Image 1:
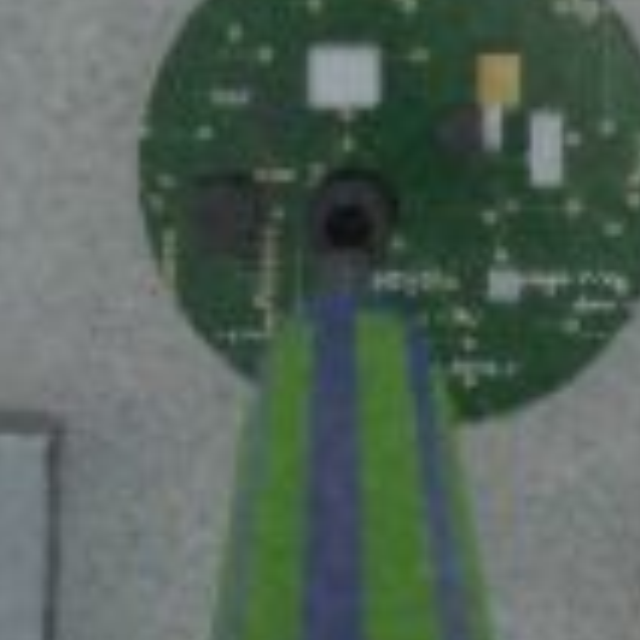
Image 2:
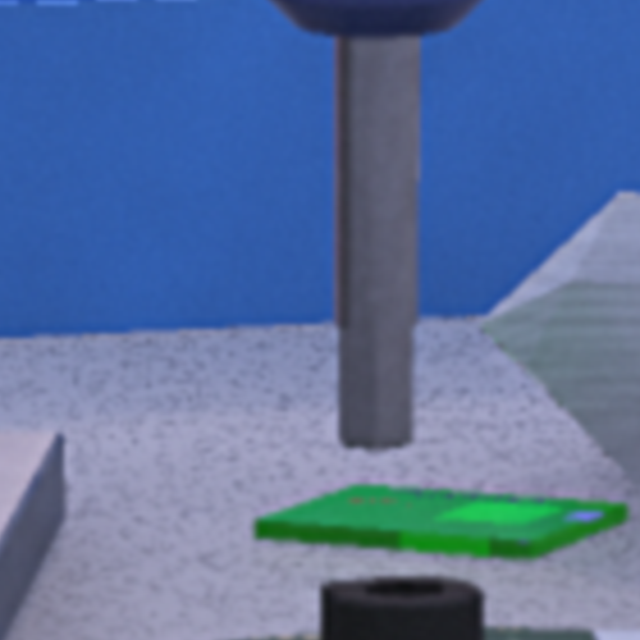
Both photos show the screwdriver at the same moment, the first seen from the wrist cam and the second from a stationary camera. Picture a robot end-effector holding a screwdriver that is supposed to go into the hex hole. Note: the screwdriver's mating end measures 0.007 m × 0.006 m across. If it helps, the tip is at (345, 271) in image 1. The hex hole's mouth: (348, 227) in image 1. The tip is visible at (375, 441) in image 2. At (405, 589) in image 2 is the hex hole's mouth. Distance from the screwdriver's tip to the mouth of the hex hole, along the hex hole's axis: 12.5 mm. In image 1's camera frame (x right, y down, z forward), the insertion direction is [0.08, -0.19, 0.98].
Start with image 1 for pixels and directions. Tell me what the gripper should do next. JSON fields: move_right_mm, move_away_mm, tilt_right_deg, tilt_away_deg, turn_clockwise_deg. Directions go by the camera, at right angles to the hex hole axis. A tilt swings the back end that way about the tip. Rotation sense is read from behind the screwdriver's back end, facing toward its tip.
{"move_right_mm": -1.1, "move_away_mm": -2.2, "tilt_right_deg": -5, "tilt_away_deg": 2, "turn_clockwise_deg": 0}
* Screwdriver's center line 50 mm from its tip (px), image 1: (347, 424)
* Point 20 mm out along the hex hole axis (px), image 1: (336, 271)
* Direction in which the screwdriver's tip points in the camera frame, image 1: [-0.01, -0.19, 0.98]
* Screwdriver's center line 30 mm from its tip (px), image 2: (376, 80)
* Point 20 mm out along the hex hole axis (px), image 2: (403, 349)
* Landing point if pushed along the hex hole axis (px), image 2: (376, 591)
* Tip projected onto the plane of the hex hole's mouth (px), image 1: (352, 243)

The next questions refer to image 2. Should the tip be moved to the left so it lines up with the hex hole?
No
